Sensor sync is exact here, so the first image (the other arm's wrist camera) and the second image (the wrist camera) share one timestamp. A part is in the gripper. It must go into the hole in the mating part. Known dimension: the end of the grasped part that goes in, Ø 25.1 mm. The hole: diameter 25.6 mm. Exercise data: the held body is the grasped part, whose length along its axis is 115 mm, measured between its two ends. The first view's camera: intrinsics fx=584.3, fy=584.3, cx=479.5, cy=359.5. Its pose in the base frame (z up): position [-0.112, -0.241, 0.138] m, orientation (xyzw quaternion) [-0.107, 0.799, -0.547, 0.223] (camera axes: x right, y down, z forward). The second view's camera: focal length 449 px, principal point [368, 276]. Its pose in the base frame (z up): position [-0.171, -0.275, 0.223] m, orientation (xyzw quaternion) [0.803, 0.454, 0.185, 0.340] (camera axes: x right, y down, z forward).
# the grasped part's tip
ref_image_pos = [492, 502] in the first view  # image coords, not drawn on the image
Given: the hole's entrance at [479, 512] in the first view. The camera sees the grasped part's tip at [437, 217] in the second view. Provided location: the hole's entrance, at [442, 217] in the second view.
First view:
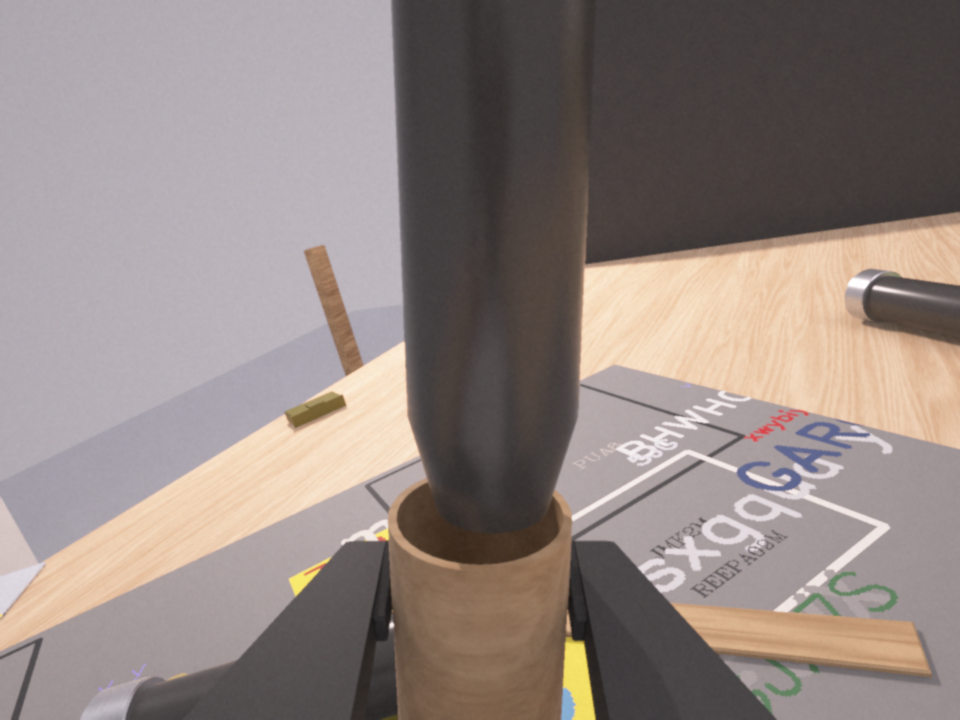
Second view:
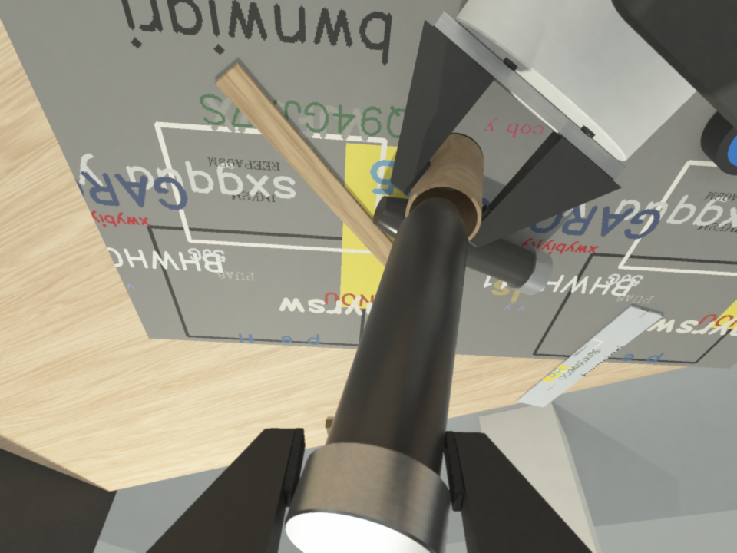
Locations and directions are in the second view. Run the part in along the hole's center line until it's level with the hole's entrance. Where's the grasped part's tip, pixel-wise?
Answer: [437, 216]
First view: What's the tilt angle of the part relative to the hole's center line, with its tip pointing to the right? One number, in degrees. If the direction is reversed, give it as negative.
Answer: 0
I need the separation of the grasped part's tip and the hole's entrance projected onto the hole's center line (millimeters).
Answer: 1.3
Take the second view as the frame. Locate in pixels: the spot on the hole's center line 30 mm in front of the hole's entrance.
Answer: [434, 264]
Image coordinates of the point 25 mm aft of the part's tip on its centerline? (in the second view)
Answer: [428, 258]
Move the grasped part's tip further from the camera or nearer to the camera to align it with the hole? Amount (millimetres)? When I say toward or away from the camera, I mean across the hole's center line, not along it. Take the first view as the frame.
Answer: 0.7 mm nearer
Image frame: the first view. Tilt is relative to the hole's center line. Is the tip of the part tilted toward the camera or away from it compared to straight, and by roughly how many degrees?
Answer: Toward the camera, 2°
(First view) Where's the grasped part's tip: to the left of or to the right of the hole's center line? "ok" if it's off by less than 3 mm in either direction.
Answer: ok
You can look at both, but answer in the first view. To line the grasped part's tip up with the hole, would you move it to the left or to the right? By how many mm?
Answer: 1.9 mm left
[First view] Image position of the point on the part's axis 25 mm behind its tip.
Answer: [492, 345]
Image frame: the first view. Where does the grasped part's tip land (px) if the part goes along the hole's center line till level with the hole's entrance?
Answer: [492, 509]
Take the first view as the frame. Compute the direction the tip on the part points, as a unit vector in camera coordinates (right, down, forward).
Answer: [0.00, 0.96, 0.27]
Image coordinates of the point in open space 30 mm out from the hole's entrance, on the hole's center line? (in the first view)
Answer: [479, 322]
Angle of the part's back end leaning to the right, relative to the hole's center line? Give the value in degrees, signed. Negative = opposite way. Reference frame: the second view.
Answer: -1
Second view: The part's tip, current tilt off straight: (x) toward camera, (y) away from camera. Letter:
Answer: x
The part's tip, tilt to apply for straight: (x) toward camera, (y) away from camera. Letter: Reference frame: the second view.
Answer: y
